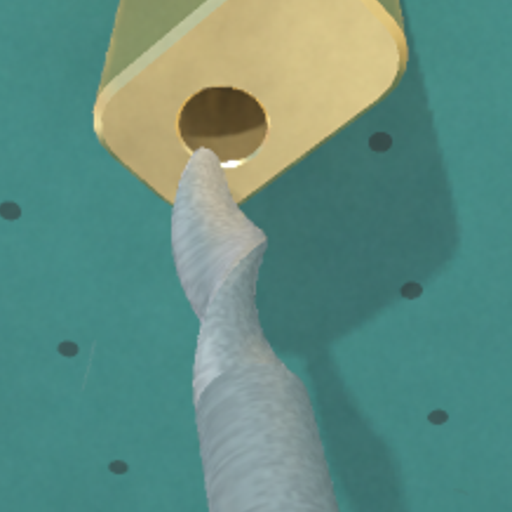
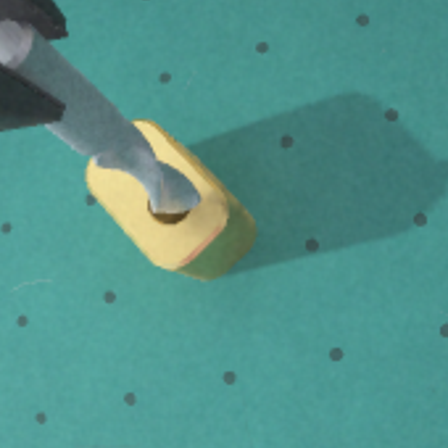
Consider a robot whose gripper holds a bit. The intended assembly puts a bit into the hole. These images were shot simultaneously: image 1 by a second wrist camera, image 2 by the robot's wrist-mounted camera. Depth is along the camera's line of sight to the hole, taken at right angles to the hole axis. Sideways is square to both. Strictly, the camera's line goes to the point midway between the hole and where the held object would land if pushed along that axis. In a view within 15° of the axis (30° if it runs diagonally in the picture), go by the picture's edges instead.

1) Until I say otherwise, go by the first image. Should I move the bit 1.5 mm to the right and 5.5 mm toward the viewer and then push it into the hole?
Not yet. Swing the bit's back end 8 degrees to the left and 5 degrees away from the viewer, pivoting on its leading end. Then make that move, and guide it straight in.
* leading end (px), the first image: (207, 185)
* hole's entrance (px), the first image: (222, 127)
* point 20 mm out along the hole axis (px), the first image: (216, 206)
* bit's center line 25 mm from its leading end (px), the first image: (228, 285)
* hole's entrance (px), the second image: (170, 201)
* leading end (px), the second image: (179, 202)
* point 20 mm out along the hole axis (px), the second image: (145, 187)
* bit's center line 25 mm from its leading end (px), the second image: (141, 168)
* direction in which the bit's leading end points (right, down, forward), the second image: [0.34, 0.14, 0.93]
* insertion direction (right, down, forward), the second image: [0.29, -0.02, 0.96]
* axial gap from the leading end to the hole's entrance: 7.3 mm
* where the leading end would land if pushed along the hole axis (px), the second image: (187, 207)
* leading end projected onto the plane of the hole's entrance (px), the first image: (210, 157)

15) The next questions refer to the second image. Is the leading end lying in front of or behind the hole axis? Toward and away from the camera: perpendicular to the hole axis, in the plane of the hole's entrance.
in front

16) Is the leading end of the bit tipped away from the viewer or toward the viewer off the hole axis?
toward
